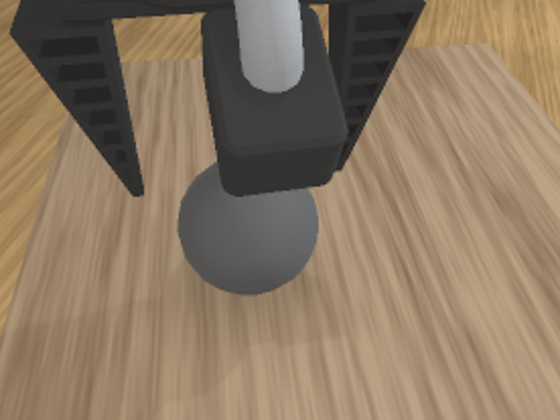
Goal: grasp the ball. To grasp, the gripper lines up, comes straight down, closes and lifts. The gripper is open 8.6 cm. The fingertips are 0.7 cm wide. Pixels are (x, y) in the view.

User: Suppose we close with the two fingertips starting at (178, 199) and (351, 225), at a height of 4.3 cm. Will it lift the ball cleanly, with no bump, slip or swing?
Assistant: Yes
